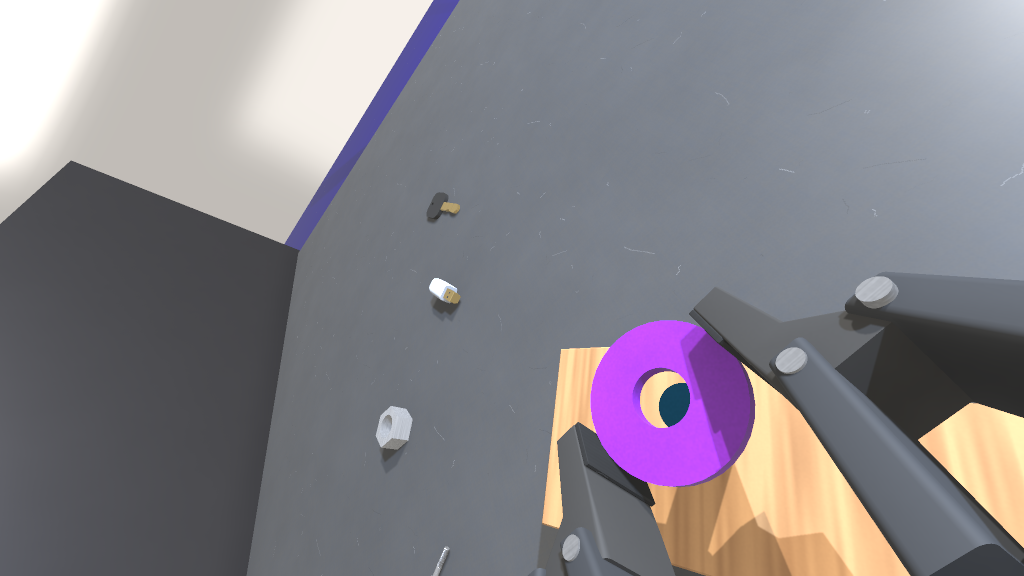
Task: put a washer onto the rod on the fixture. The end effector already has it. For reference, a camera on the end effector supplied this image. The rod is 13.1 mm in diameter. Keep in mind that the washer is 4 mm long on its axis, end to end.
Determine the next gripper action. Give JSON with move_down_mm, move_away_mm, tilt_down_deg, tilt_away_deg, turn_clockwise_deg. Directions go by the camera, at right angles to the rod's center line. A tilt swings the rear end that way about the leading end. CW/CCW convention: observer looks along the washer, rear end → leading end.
{"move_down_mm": 0.1, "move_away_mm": -0.2, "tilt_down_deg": 0, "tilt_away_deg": 0, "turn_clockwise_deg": 0}
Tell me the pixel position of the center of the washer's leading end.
x=667, y=400
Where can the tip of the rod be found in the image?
x=682, y=407
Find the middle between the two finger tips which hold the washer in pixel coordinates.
x=661, y=392
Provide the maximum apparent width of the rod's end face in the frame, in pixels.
51 px
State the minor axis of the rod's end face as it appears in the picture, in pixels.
48 px
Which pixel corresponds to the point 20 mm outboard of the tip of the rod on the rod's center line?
x=649, y=393
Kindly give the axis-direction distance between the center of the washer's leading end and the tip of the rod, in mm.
9.6 mm
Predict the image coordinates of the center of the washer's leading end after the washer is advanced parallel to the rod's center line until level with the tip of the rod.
x=682, y=406
